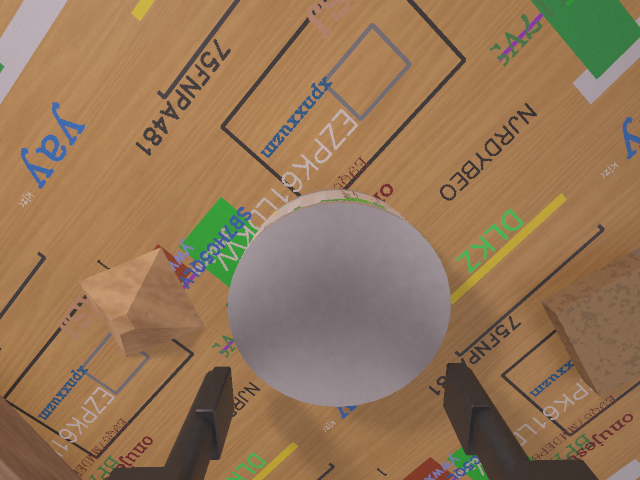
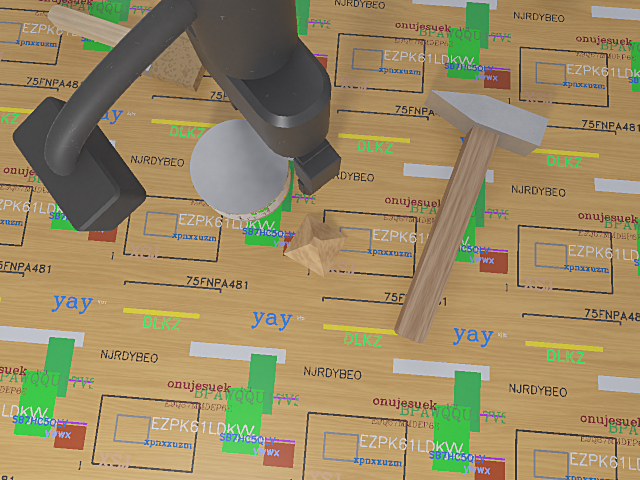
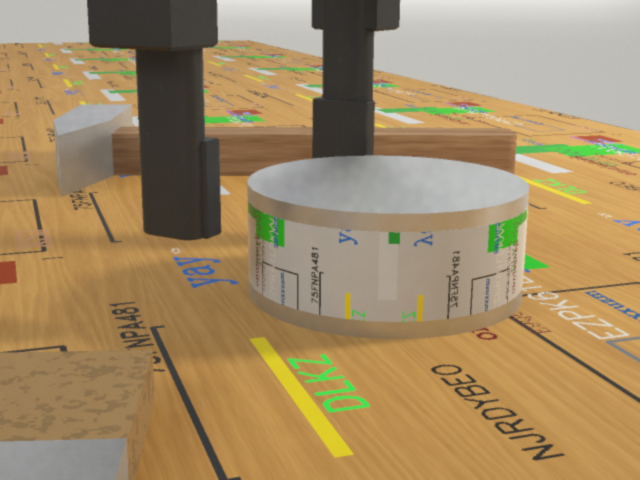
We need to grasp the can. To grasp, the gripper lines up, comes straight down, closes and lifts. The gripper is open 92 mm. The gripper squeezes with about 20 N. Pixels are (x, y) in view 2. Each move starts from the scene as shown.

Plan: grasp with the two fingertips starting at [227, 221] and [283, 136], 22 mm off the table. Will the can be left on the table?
No.

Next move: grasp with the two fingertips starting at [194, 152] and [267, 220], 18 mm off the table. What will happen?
It's held firmly, and lifts cleanly.

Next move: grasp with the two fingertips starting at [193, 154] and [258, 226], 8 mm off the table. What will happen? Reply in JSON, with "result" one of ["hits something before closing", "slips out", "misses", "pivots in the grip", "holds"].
{"result": "holds"}
